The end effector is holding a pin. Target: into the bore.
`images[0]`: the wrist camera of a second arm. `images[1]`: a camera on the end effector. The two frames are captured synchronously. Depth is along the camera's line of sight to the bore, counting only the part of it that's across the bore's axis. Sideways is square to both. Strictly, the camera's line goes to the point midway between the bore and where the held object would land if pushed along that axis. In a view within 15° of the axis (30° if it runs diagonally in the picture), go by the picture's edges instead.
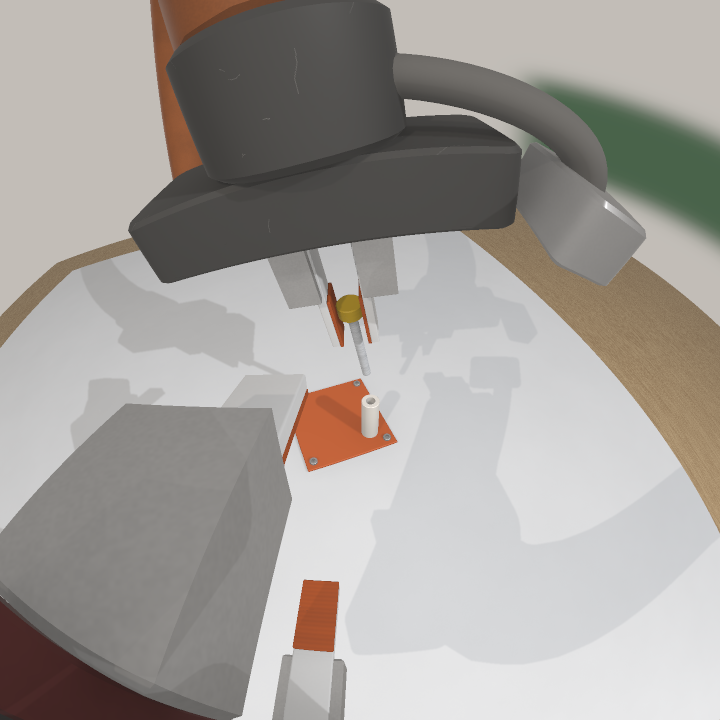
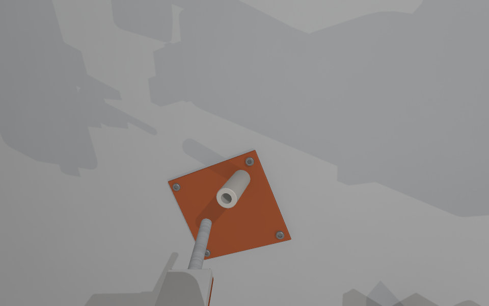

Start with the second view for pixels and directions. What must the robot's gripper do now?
Tilt the pin's tail end 15 deg to the left, pivoting on its leading end. Move the pin 3.7 mm nearer to the camera. Then push it straight in.
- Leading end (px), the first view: (366, 372)
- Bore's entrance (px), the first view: (370, 400)
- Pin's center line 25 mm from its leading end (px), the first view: (359, 345)
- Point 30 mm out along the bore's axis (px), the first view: (371, 365)
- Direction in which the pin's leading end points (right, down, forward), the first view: [0.16, 0.59, 0.79]
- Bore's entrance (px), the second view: (226, 198)
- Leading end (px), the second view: (206, 223)
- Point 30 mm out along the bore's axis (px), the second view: (204, 227)
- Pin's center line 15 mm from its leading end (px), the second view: (200, 246)
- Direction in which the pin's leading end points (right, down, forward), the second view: [0.03, -0.39, 0.92]
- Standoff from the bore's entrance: 22.0 mm
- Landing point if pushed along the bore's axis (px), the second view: (221, 202)
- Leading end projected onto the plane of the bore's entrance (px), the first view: (366, 397)

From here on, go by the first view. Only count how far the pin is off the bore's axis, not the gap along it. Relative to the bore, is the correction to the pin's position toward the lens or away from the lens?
Toward the lens

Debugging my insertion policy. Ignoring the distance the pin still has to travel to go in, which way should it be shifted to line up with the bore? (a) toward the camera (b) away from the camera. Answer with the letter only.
a
